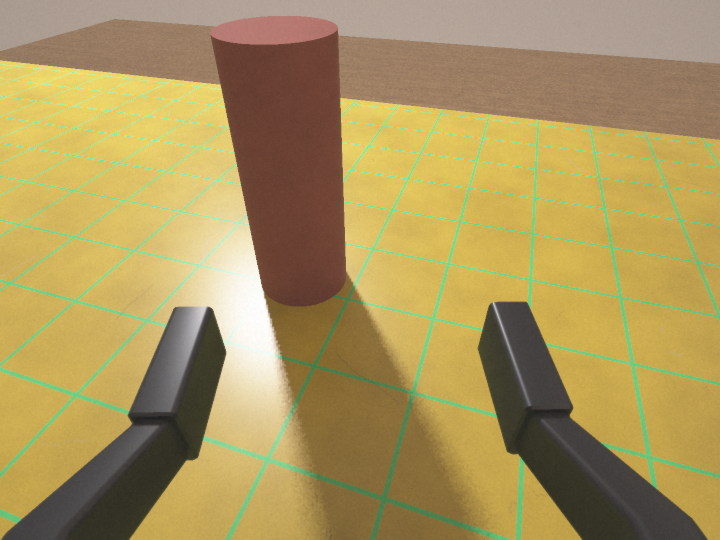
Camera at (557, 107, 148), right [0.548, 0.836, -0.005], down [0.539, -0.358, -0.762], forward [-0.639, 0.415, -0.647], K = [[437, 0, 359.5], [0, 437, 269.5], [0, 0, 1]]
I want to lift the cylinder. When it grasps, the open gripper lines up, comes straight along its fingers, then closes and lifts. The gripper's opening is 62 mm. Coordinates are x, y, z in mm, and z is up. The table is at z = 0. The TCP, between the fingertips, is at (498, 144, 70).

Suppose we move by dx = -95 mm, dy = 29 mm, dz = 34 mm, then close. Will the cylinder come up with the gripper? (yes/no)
yes

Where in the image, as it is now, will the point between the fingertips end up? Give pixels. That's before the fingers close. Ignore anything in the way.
(274, 60)

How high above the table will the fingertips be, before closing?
105 mm

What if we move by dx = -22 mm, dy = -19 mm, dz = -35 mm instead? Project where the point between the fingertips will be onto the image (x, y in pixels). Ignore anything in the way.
(261, 389)

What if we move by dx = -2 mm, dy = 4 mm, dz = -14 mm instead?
(361, 355)

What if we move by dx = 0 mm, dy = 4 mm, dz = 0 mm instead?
(366, 321)

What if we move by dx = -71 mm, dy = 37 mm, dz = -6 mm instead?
(333, 183)

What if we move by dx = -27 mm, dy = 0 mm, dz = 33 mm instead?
(286, 157)

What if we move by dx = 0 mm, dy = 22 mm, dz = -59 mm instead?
(408, 417)

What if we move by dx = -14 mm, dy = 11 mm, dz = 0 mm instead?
(357, 278)
